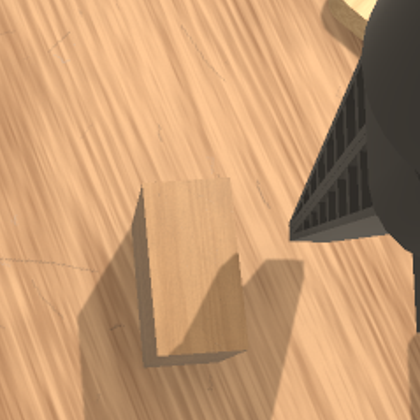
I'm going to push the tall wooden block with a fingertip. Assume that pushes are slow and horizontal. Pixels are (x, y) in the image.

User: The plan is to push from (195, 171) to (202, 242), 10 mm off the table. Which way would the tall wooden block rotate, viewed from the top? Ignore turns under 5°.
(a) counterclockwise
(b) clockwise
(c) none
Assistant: b
